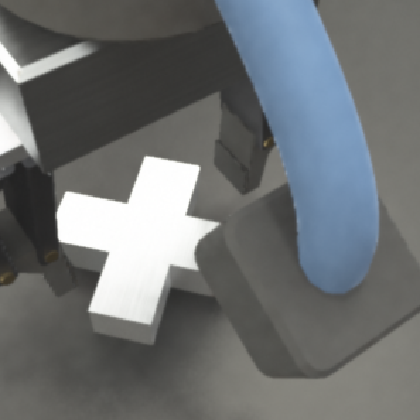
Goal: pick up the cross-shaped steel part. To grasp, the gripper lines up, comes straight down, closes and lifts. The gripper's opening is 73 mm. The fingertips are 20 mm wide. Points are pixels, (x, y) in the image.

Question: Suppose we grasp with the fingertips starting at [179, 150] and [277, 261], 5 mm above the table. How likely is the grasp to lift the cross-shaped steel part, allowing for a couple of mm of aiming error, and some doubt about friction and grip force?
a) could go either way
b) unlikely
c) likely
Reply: b
